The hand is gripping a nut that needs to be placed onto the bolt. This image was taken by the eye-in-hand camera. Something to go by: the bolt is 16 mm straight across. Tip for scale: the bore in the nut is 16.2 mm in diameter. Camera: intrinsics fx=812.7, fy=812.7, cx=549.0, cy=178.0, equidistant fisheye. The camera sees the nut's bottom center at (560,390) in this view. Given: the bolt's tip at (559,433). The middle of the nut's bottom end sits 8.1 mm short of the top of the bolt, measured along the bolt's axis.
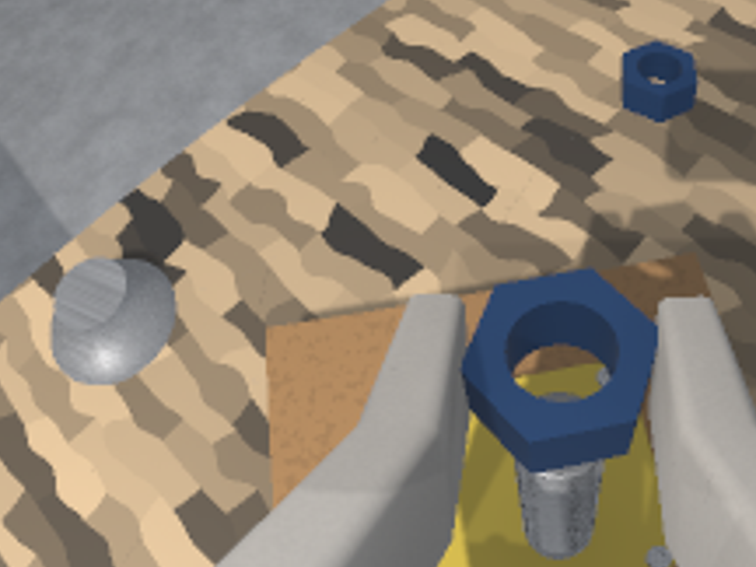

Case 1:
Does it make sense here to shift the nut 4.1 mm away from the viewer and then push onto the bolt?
No. That move goes the wrong way. Shift the nut 4.1 mm toward the viewer. Then guide it straight on.
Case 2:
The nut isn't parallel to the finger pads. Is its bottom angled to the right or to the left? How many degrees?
0°
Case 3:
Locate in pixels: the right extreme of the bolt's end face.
(604,433)
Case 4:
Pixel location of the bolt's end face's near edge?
(559,475)
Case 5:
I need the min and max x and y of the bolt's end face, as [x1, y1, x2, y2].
[514, 393, 603, 475]
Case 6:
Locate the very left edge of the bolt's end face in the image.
(514,432)
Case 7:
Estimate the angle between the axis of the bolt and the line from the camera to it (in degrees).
21°
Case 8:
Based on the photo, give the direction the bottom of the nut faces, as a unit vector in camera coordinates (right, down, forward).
[0.00, 0.64, 0.77]
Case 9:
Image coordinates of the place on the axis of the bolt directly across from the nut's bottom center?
(559,414)
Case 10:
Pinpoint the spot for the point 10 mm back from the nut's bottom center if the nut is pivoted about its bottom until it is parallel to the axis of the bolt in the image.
(561,362)
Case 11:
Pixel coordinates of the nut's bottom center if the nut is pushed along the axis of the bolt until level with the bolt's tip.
(560,410)
